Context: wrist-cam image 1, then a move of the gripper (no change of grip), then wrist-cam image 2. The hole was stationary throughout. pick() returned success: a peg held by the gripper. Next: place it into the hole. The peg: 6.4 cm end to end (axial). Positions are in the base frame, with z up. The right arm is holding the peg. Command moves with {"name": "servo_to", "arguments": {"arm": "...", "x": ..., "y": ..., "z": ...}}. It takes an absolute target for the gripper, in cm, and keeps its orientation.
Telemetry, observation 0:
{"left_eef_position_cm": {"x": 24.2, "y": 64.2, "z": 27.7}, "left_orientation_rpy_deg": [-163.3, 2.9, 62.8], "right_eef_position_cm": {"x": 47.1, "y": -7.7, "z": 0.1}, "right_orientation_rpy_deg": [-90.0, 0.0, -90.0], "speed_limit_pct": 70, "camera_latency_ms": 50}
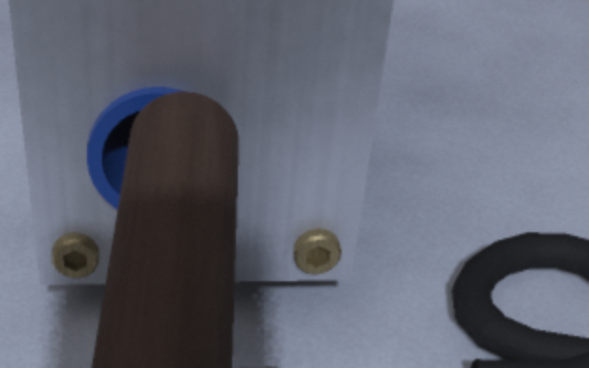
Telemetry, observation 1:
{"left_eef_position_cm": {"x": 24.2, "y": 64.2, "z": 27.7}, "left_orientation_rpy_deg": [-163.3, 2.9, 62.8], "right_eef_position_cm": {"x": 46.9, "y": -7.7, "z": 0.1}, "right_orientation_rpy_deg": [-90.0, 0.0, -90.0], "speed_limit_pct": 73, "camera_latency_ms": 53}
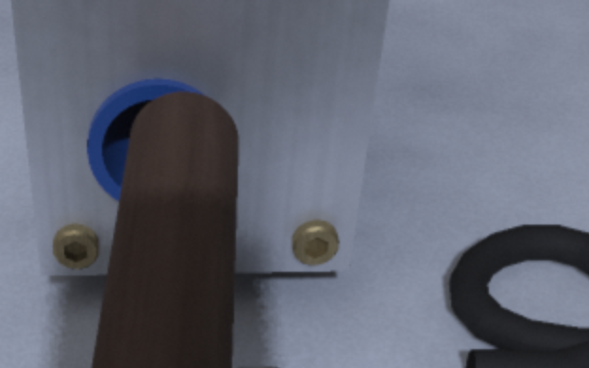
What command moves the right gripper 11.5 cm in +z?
{"name": "servo_to", "arguments": {"arm": "right", "x": 46.9, "y": -7.7, "z": 11.6}}
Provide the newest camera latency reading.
53 ms
